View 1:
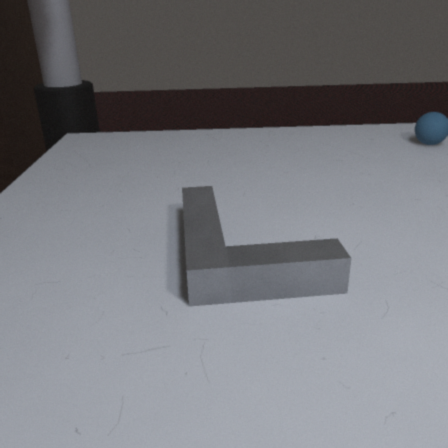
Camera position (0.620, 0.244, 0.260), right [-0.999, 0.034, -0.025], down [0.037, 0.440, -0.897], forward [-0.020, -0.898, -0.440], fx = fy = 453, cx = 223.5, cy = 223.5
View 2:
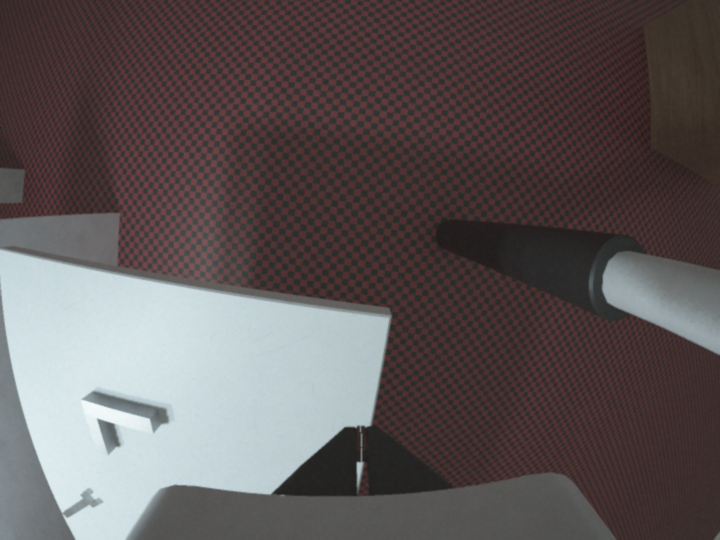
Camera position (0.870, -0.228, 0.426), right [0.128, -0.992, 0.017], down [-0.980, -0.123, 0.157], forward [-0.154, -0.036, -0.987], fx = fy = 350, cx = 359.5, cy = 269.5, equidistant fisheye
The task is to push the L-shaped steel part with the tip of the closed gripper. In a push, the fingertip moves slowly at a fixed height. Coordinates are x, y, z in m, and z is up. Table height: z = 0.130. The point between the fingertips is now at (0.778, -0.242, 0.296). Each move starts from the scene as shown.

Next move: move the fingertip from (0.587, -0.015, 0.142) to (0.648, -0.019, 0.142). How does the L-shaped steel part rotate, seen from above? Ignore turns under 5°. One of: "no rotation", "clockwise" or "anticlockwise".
anticlockwise

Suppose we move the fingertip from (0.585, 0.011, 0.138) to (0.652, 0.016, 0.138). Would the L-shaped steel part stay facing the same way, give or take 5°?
No

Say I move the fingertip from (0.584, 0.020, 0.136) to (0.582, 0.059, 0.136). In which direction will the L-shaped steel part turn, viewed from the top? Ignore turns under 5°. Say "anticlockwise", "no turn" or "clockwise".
clockwise

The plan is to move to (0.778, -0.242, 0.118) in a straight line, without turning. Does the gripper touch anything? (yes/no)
yes

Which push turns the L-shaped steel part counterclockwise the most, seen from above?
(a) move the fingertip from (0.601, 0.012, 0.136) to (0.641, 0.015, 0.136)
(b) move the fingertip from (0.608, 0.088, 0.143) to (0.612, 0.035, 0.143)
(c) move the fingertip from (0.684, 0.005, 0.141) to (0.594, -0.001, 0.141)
(a)

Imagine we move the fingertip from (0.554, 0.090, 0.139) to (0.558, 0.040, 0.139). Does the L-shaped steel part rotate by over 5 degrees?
Yes

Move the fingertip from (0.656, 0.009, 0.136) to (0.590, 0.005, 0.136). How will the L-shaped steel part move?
It slides, and turns clockwise by about 30° (seen from above).
